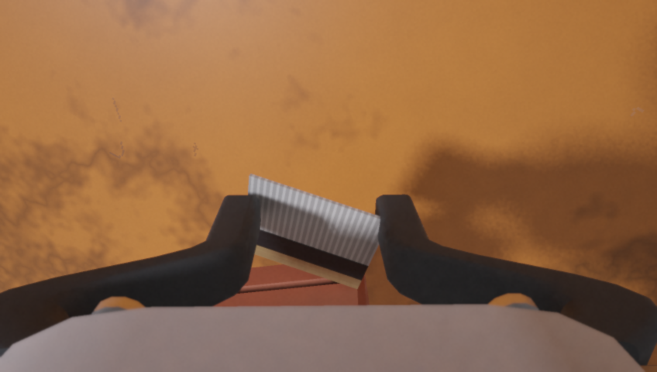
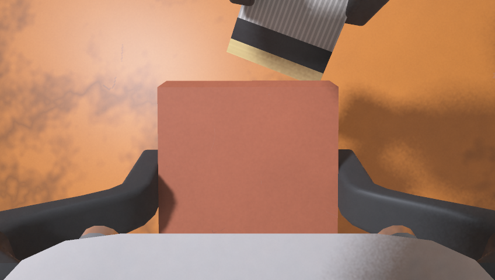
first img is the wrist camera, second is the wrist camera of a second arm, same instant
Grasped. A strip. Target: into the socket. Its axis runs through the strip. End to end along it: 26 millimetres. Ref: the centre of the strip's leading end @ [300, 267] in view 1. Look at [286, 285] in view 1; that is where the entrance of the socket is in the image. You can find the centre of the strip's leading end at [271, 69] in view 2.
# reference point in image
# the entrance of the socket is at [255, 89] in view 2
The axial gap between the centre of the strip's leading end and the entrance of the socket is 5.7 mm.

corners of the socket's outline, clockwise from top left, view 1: [229, 288], [345, 276], [345, 282], [228, 293]
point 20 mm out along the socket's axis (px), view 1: [268, 218]
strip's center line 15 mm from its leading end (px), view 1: [310, 230]
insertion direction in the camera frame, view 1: [0.15, 0.85, 0.50]
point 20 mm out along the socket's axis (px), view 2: [255, 19]
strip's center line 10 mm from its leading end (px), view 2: [283, 34]
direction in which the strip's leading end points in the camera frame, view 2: [-0.33, 0.89, 0.32]
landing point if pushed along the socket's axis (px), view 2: [271, 89]
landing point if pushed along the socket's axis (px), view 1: [304, 285]

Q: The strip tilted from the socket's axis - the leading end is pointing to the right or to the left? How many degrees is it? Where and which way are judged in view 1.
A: left, 14.3°

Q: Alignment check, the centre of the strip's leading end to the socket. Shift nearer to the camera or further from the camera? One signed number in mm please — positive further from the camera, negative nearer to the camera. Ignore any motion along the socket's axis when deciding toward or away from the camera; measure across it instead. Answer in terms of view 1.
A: 1.9

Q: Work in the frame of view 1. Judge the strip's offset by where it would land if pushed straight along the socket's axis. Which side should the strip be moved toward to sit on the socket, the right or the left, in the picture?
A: left

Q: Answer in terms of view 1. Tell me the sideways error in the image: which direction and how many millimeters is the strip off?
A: Right, 4.2 mm

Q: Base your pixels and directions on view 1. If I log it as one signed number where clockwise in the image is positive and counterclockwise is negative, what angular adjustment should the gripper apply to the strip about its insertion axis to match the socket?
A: -13.6°

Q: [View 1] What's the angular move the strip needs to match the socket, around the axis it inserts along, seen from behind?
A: 13.6 degrees counterclockwise

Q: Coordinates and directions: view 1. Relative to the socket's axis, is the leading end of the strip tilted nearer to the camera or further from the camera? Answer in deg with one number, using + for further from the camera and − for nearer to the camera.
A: 22.0

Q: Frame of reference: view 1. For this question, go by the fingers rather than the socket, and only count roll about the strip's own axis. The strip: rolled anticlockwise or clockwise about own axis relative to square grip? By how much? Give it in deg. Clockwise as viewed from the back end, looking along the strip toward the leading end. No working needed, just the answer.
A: clockwise, 16.1°

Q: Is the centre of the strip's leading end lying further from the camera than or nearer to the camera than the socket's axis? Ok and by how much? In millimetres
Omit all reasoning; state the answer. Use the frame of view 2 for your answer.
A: nearer, 0.6 mm
